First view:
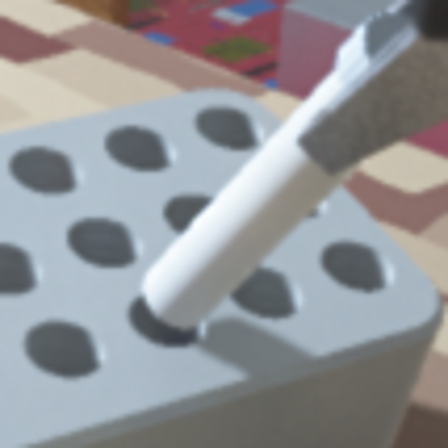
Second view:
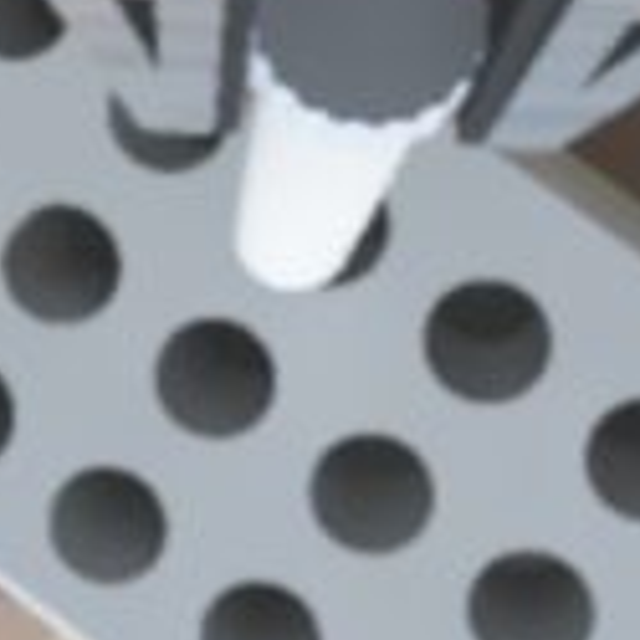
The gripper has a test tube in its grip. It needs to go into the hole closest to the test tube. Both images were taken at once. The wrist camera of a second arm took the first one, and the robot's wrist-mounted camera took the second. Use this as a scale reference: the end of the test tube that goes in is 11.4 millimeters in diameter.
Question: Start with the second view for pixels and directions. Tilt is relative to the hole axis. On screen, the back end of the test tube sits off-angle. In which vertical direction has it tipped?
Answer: Up
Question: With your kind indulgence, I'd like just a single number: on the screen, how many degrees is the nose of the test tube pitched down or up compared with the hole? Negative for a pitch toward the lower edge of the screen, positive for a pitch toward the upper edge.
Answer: -18.9°
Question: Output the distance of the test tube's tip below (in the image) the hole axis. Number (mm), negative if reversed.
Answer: 0.4
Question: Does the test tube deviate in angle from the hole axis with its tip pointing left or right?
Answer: Left
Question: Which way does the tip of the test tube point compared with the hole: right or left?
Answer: Left
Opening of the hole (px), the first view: (167, 319)
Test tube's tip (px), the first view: (174, 298)
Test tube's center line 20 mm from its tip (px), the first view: (233, 237)
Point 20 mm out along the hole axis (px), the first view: (195, 224)
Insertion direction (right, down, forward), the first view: [-0.17, 0.75, 0.64]
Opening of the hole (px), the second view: (326, 225)
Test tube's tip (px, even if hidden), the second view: (292, 231)
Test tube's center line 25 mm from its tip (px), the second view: (311, 176)
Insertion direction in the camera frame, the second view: [0.16, -0.09, 0.98]
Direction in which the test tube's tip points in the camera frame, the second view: [-0.01, 0.23, 0.97]
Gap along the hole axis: 2.0 mm
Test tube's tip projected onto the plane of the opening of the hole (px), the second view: (294, 228)
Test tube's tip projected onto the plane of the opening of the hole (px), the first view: (172, 307)
